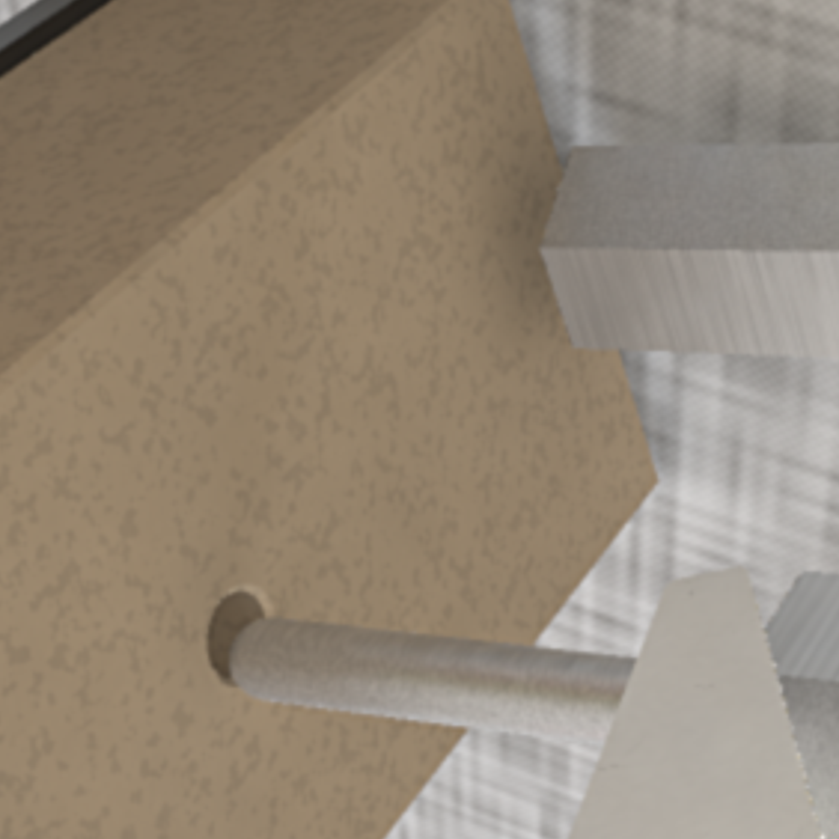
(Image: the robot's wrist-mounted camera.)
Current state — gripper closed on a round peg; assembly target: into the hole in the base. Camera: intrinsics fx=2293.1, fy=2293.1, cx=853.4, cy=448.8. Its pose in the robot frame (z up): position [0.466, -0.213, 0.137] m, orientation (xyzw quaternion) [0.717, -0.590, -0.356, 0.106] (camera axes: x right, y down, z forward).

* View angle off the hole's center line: 50°
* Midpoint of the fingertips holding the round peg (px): (743, 687)
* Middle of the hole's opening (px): (242, 635)
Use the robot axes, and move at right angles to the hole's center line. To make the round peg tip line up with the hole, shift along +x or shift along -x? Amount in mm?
0.1 mm -x
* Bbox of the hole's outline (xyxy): [212, 591, 272, 680]
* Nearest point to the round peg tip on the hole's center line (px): (257, 637)
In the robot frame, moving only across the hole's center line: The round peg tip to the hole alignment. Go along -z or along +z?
-z
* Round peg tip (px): (240, 655)
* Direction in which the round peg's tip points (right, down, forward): [-0.90, -0.06, 0.43]
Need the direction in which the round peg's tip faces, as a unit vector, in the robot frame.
[-0.28, 0.96, 0.00]
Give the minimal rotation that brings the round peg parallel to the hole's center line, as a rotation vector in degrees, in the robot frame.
[0, 0, 0]
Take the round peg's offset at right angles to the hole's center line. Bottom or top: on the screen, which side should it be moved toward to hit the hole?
top
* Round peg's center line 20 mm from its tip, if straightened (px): (474, 683)
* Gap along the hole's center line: 1.4 mm
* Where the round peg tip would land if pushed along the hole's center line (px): (224, 653)
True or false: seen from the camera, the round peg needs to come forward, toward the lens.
False
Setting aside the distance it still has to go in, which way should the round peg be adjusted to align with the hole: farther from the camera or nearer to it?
Farther
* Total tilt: 0°
